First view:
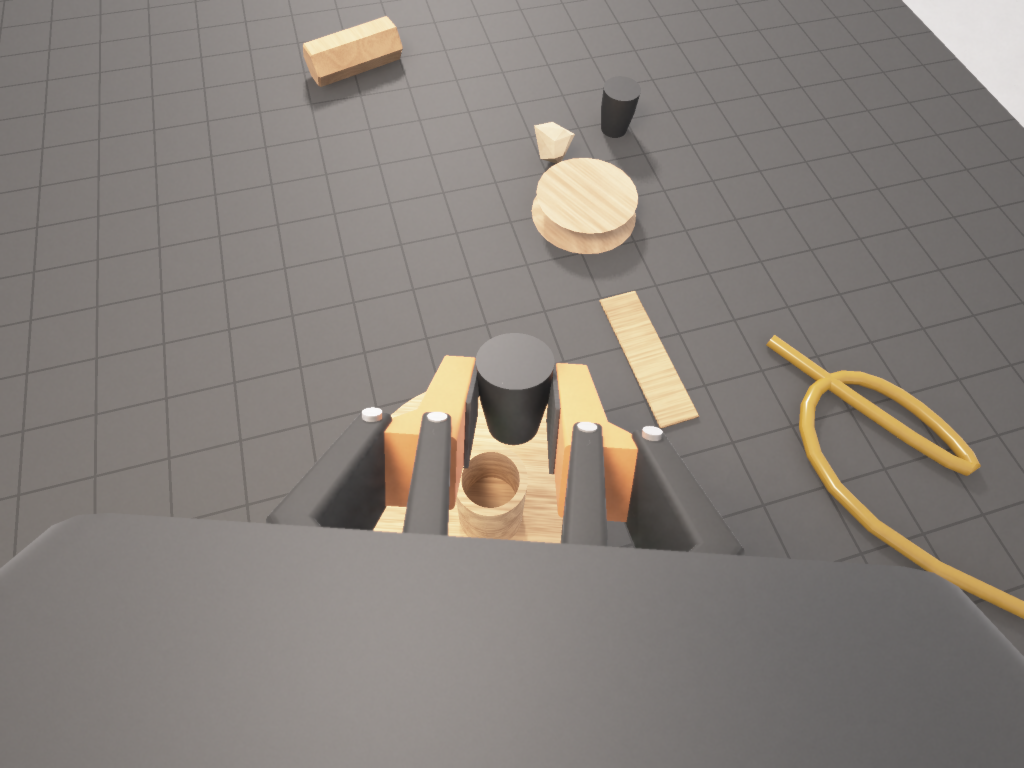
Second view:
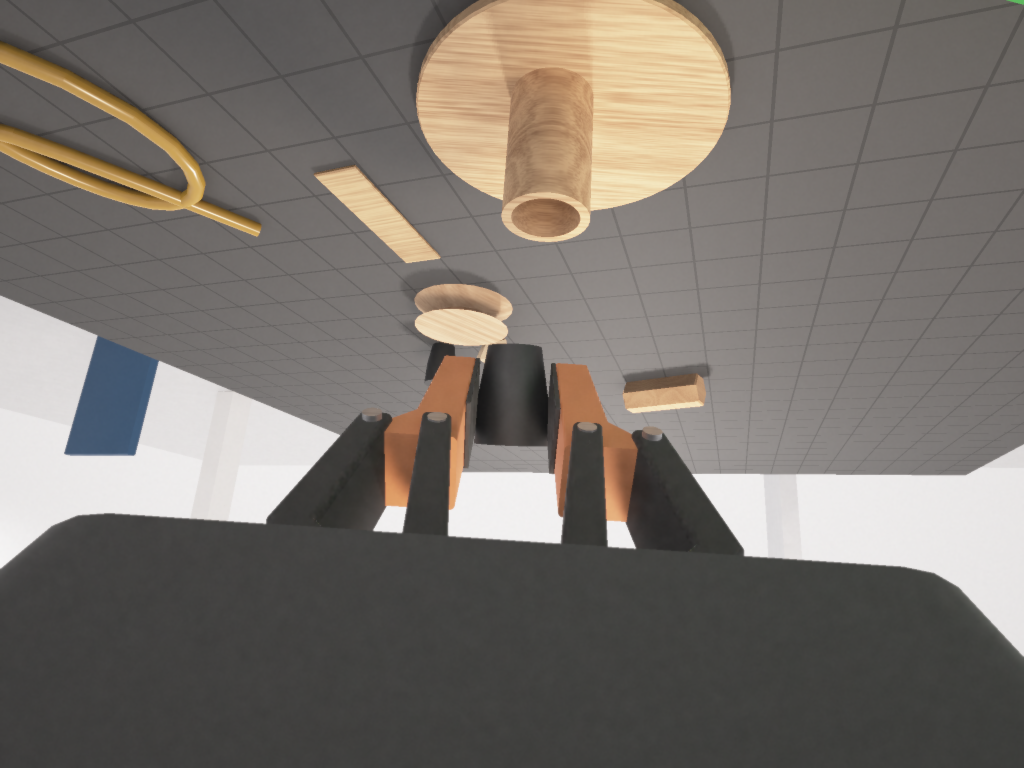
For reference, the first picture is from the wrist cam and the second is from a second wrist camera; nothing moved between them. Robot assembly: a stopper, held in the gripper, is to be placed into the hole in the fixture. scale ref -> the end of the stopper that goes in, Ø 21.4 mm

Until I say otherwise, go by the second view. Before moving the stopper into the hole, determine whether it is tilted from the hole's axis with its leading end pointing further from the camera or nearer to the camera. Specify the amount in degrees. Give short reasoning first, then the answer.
Leading end at [515, 346]
20 mm back along its center line: [512, 411]
If it were straight, that would be at [510, 409]
The difference has a component of 4.2 px further from the camera
At about 0.87 px/mm, that's 4.2 / 0.87 = 4.8 mm
Its tail end leans asin(4.8 / 20) = 14° that way, so its leading end points nearer to the camera
Answer: nearer, 14°
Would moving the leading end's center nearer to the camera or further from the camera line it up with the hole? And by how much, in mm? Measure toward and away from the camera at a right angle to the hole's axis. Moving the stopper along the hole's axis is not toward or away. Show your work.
The second view: leading end at [515, 346], hole at [545, 218]
The first view: leading end at [513, 424], hole at [490, 479]
Let g be the gap along the axis, d the offset away from the second view's camera, and s the offset to the right in the second view
s ≈ -7.2 mm
In the second view it looks 38.5 mm out along the axis: 0.84 g + 0.54 d + 0.01 s = 38.5
In the first view it looks 17.5 mm out along the axis: 0.33 g + 0.94 d + 0.06 s = 17.5
Solving: g = 43.5 mm, d = 3.8 mm
Answer: nearer, 3.8 mm
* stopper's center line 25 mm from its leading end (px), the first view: [514, 371]
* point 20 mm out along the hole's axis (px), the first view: [490, 460]
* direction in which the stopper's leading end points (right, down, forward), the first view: [-0.02, 0.67, 0.74]
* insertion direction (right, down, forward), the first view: [-0.03, 0.47, 0.88]
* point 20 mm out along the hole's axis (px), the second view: [542, 274]
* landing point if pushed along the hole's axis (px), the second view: [523, 224]
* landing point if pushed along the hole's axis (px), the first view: [509, 470]
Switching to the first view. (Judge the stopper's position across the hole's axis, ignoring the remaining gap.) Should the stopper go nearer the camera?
Yes
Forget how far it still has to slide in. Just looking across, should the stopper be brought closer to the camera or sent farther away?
closer
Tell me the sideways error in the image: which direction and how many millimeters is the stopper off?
Right, 7.2 mm
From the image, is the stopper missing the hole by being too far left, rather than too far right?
No
